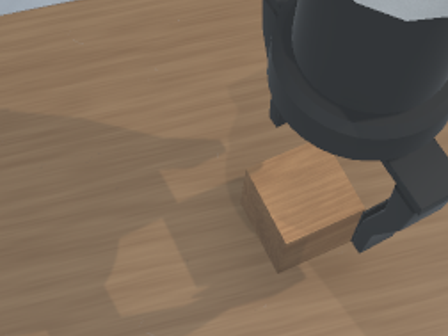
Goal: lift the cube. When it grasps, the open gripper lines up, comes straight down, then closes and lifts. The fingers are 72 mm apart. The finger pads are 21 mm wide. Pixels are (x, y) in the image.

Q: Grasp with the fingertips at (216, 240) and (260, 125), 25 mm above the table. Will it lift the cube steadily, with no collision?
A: No
